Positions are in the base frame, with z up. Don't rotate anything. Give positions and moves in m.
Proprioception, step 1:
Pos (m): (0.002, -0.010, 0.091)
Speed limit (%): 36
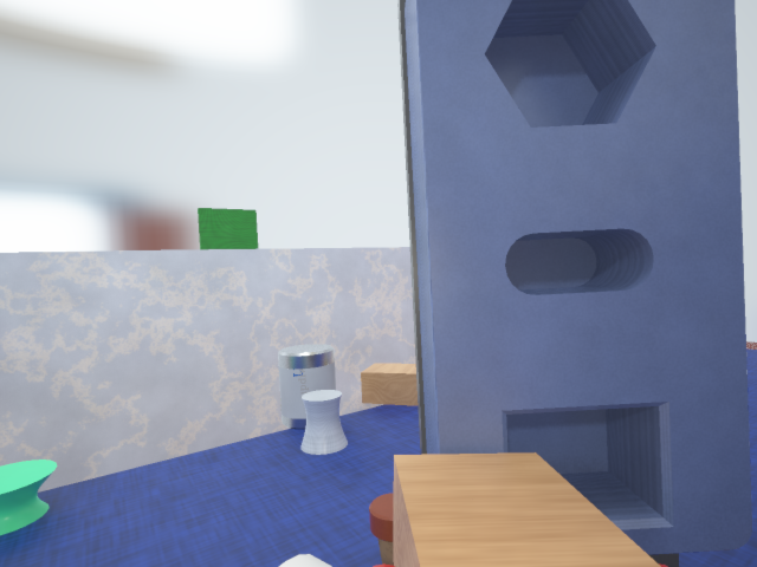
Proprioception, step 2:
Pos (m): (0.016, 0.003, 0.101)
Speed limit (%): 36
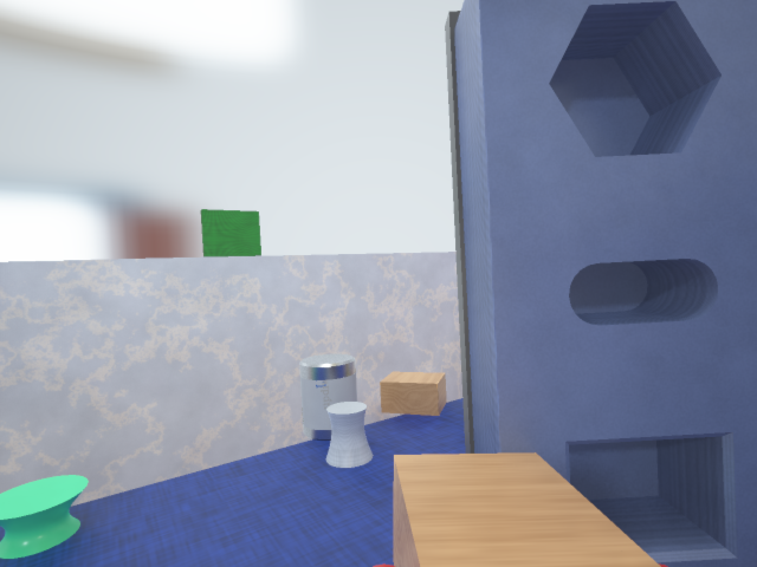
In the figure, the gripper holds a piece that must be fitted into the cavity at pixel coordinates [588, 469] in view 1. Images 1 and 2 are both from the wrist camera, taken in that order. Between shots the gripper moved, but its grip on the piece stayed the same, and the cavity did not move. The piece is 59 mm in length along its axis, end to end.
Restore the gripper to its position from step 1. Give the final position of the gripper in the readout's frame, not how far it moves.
(0.002, -0.010, 0.091)
